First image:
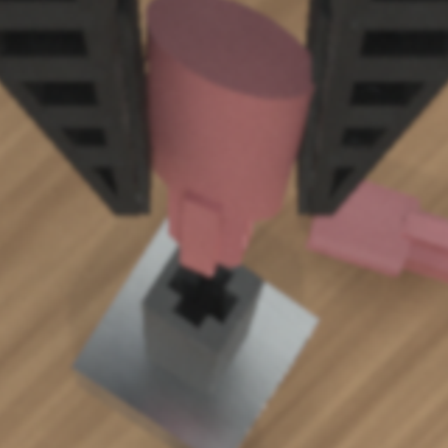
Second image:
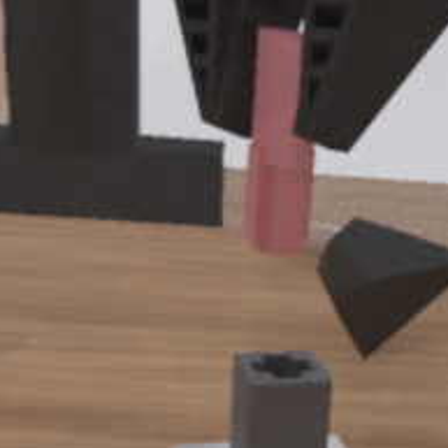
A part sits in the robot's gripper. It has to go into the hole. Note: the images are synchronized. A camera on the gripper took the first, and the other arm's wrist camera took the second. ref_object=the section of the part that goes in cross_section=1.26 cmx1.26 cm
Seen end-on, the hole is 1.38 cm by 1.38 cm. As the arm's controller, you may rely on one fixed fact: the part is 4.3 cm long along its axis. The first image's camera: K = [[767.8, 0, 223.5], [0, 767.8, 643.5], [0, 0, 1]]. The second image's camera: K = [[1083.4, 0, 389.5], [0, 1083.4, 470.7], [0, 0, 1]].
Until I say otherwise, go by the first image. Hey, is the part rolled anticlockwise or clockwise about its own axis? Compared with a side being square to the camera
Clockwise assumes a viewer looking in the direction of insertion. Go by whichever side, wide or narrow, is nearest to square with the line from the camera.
Clockwise
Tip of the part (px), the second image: (274, 249)

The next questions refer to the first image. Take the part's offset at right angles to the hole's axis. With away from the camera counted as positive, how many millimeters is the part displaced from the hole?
-3.7 mm

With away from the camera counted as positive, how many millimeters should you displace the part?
3.7 mm

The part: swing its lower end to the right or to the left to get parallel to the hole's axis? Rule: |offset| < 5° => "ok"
ok
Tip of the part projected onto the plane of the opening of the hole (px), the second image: (268, 369)

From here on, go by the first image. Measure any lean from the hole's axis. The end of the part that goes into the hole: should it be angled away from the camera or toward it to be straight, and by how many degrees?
Away from the camera, 2°

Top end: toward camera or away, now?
away
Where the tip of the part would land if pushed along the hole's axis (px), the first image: (200, 310)
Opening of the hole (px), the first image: (203, 292)
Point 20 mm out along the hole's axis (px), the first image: (209, 244)
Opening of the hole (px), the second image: (282, 366)
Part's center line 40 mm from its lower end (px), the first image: (229, 66)
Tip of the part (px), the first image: (208, 245)

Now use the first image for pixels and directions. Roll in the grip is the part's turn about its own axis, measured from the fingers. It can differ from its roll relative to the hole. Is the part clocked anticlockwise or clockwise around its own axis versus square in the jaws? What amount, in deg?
Clockwise, 21°

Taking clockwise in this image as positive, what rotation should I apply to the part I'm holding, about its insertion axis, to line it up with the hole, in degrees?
+11°

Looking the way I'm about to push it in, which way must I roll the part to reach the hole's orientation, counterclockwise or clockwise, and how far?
Clockwise, 11°.
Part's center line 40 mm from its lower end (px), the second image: (289, 50)
